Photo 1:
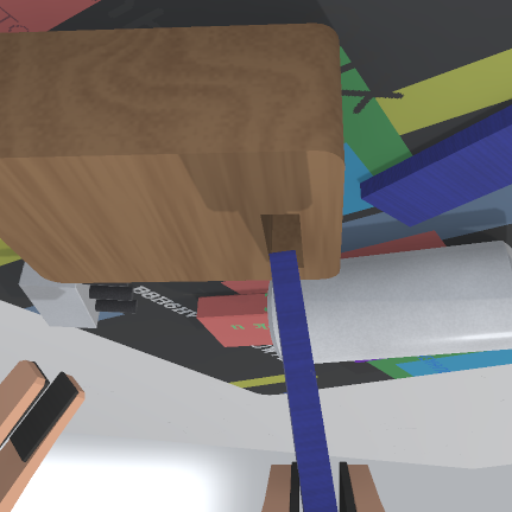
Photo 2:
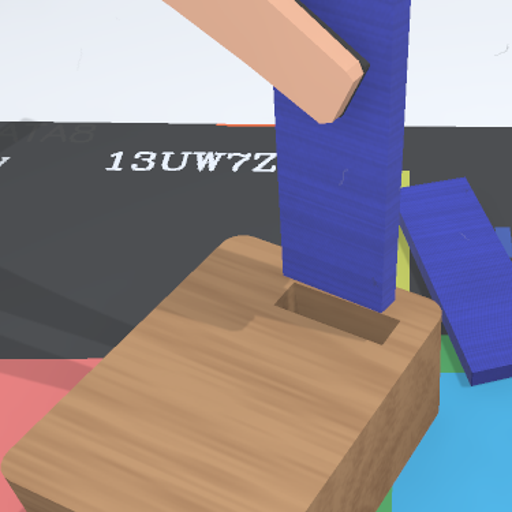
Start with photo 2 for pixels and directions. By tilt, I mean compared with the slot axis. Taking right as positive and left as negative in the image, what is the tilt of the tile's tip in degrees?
-5°
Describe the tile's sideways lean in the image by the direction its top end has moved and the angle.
Right, 5°
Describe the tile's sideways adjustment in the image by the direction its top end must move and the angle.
Left, 5°
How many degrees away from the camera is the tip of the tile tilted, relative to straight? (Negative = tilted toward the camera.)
-7°
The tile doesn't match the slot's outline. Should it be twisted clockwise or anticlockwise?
anticlockwise
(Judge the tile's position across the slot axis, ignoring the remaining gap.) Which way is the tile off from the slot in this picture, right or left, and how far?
Right, 1 mm
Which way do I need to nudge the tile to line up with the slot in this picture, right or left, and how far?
Left, 1 mm
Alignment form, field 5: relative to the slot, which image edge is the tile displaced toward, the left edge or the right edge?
Right edge
